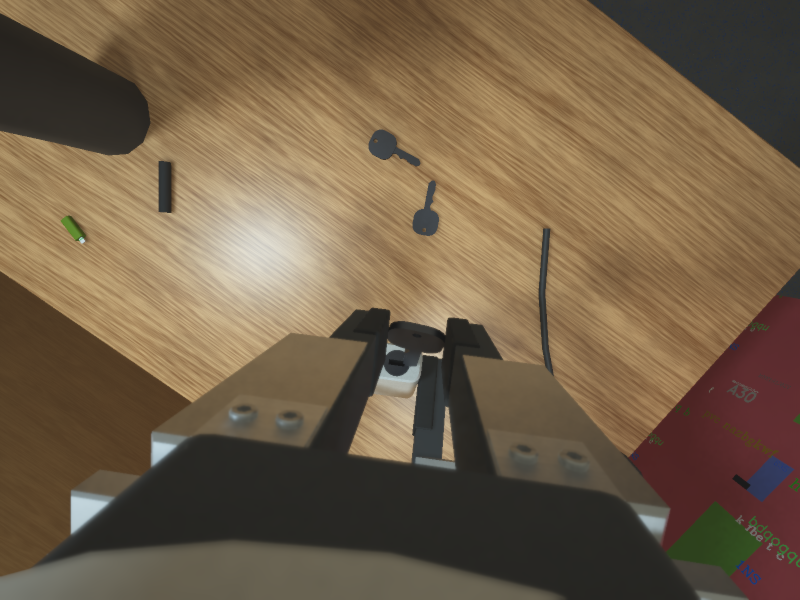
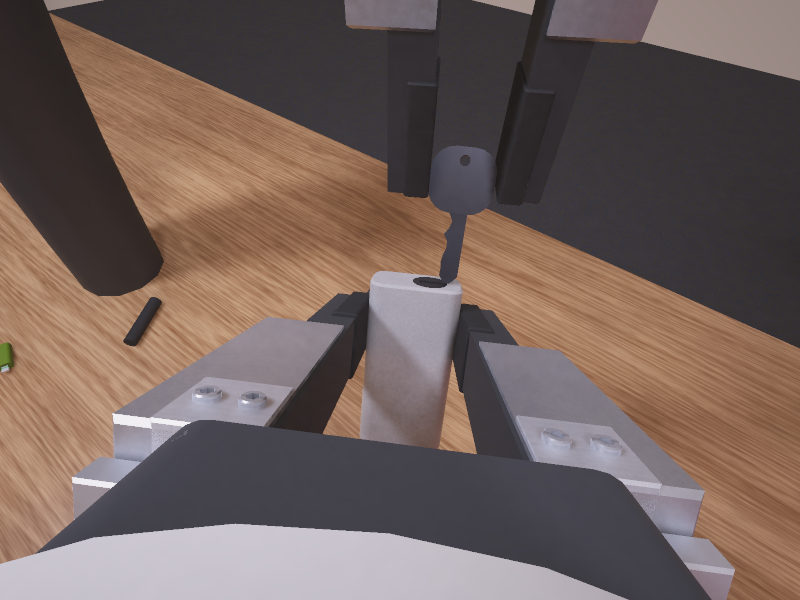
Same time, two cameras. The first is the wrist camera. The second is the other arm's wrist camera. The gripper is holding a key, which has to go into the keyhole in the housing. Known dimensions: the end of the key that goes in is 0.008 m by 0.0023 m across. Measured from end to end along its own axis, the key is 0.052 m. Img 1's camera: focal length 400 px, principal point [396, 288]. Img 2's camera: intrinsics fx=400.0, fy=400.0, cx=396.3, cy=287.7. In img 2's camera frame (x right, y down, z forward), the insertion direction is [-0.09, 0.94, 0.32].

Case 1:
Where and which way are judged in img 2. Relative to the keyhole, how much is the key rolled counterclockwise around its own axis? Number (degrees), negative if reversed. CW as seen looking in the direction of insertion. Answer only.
-5
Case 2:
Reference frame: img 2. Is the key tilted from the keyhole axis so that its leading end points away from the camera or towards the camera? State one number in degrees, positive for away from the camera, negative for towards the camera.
-6
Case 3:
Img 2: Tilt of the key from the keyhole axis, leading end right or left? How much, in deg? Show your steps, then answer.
Leading end at [445, 282]
50 mm back along its center line: [466, 153]
If it were straight, that would be at [463, 152]
The difference has a component of 3.3 px right
At about 2.74 px/mm, that's 3.3 / 2.74 = 1.2 mm
Its back end leans asin(1.2 / 50) = 1° that way, so its leading end points left
Answer: Left, 1°
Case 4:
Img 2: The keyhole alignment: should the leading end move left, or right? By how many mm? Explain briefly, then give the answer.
Leading end at [445, 282], keyhole at [429, 282]
Gap along the axis ≈ 0.6 mm
Pushed straight in, it lands at [445, 284]
Its miss has a component of 15.9 px right
Scale that way ≈ 2.49 px/mm
Offset = 15.9 / 2.49 = 6.4 mm
Answer: Left, 6.4 mm
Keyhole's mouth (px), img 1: [396, 362]
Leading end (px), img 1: [409, 364]
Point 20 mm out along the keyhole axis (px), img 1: [397, 354]
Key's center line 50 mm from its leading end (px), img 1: [418, 329]
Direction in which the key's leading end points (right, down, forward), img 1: [-0.05, 0.45, 0.89]
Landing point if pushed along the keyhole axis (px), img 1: [408, 364]
